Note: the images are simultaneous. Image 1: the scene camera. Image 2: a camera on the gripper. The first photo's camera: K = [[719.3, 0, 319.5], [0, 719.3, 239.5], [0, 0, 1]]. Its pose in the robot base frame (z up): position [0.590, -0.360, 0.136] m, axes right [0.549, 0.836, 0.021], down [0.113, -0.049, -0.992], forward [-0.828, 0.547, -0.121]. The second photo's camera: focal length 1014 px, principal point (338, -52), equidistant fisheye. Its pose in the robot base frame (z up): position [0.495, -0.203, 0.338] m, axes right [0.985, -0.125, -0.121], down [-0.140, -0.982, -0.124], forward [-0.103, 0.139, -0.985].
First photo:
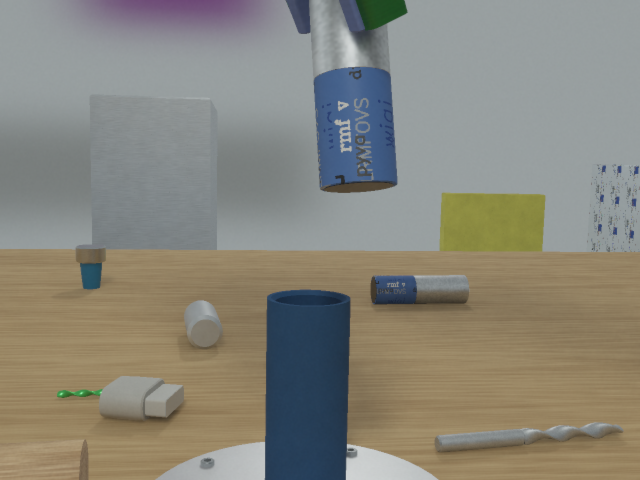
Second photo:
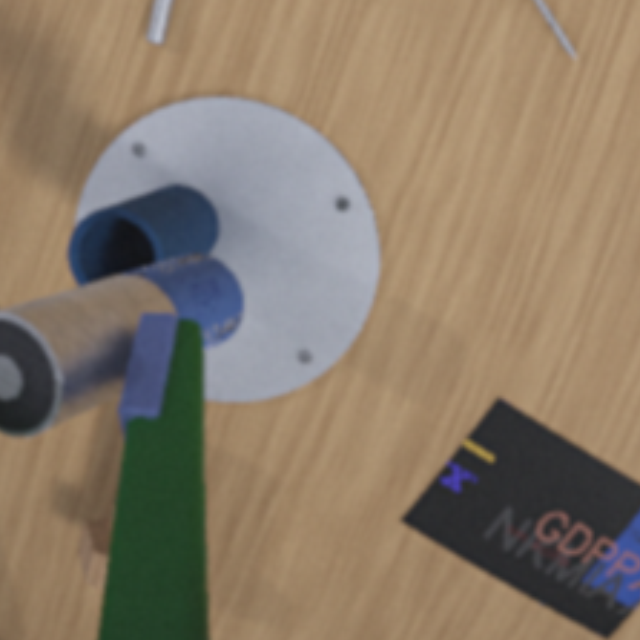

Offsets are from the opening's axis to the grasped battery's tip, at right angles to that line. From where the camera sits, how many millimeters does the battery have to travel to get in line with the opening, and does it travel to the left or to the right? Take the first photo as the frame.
13.8 mm, to the left
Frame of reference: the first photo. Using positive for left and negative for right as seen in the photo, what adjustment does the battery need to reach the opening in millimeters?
+13.8 mm
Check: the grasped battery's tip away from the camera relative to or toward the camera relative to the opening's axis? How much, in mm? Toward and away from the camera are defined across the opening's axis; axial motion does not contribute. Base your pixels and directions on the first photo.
29.6 mm toward
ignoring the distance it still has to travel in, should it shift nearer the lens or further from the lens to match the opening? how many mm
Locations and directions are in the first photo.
further from the lens, 29.6 mm
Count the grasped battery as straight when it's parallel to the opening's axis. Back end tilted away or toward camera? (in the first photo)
away
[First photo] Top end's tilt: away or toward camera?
away
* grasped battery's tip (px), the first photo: (358, 187)
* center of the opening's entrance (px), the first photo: (308, 297)
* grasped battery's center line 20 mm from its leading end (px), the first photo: (354, 114)
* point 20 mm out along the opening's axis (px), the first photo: (310, 234)
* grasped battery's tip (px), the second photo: (201, 300)
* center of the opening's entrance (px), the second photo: (114, 257)
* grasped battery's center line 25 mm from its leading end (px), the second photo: (144, 323)
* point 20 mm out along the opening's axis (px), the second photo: (87, 271)
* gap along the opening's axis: 36.5 mm
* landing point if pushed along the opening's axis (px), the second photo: (237, 269)
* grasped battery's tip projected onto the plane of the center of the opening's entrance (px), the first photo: (355, 320)
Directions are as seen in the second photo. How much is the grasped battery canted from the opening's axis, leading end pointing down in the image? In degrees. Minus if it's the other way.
1
